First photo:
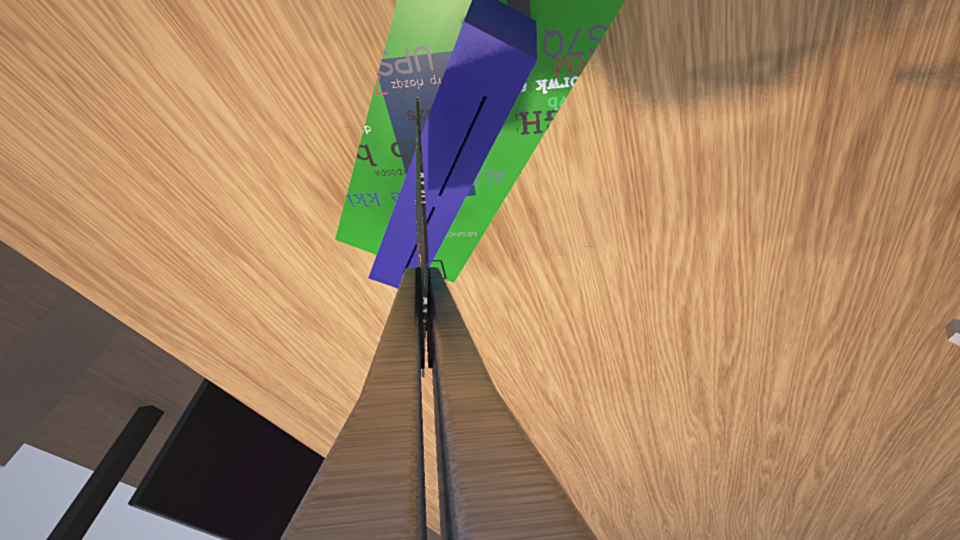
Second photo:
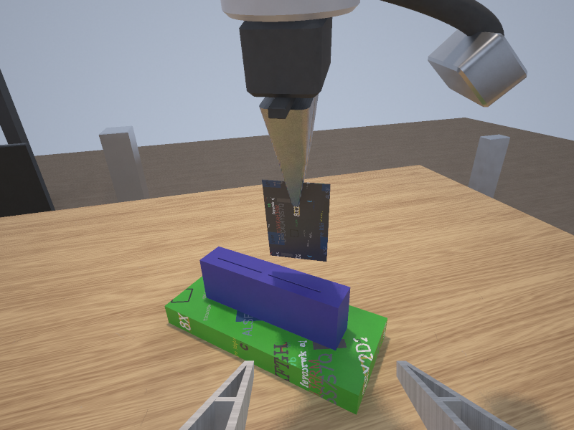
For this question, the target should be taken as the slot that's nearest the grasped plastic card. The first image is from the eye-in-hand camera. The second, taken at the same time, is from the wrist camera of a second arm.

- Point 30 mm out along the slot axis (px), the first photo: x=451, y=189
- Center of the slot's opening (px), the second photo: x=293, y=282
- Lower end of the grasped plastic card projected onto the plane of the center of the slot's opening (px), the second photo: x=298, y=272

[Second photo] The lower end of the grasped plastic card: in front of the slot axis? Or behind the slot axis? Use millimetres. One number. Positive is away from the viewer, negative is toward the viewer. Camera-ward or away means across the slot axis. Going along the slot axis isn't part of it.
16
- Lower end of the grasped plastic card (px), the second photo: x=298, y=258
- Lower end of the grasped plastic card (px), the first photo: x=416, y=161

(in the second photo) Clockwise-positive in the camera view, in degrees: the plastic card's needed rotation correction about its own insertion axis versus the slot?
17.7°
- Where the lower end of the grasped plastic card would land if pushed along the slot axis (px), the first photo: x=424, y=142
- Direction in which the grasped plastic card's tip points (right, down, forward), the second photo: [0.04, 0.78, 0.63]
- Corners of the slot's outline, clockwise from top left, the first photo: x=482, y=98, x=485, y=99, x=441, y=194, x=439, y=193
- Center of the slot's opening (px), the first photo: x=460, y=150

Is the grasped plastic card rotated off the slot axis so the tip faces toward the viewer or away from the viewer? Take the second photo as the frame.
Away

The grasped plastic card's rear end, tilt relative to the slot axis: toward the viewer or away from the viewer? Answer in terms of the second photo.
Toward
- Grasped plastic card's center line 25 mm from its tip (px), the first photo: x=418, y=196
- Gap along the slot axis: 16 mm
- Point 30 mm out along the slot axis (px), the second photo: x=292, y=255
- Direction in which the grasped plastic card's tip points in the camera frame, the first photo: [-0.13, -0.70, 0.70]
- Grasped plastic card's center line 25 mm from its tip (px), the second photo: x=297, y=239
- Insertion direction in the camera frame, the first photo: [0.09, -0.71, 0.70]

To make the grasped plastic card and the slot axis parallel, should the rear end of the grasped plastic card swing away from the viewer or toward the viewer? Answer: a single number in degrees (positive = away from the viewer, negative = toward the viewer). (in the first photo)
4.1

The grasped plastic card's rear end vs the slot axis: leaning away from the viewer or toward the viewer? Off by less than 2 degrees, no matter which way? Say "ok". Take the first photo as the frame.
Toward
